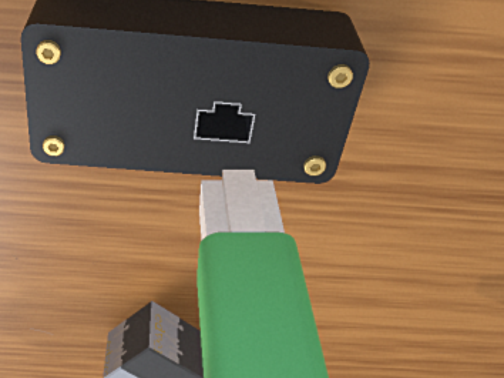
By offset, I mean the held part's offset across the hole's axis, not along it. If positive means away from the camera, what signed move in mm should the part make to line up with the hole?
+9.8 mm
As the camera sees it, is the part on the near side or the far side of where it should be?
the near side
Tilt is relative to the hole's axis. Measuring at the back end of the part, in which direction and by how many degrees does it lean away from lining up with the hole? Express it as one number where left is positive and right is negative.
-2°
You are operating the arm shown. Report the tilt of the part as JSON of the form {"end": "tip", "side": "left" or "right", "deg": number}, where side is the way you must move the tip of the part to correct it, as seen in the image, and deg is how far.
{"end": "tip", "side": "right", "deg": 2}
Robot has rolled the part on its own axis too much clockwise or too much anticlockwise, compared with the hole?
anticlockwise
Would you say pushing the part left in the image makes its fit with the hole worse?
No
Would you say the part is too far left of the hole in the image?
No
